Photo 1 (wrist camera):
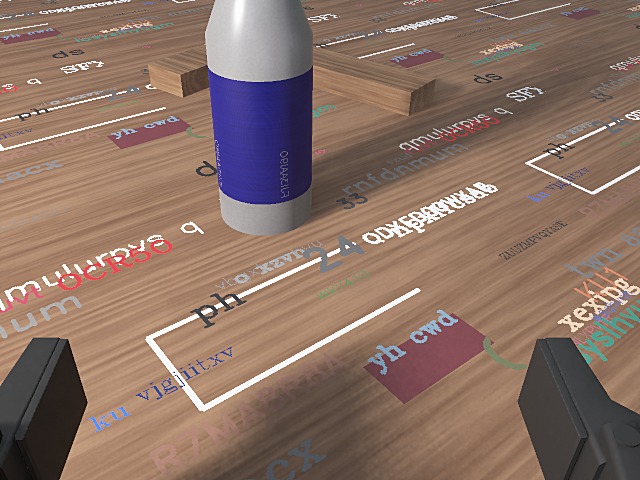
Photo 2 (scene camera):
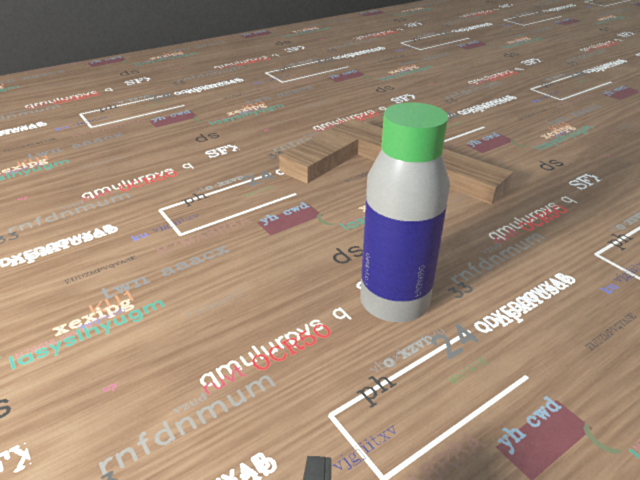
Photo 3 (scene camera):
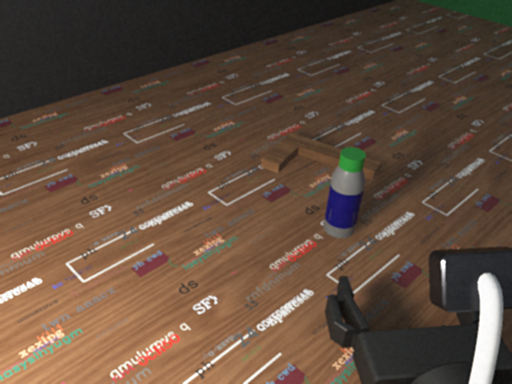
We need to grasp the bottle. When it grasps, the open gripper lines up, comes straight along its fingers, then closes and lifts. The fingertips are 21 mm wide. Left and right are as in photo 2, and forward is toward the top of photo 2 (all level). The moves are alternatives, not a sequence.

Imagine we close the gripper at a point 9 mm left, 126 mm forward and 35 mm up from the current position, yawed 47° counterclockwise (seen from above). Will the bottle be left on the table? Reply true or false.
false

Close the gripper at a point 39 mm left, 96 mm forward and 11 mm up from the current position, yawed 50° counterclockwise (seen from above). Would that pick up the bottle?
No.

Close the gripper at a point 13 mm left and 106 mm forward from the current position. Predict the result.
The fingers miss it, and close on air.

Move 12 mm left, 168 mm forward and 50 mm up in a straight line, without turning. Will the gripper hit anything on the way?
No.

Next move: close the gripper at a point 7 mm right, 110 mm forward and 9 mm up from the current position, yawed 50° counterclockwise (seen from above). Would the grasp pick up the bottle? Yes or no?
No

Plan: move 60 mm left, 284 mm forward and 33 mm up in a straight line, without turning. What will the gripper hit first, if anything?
The bottle
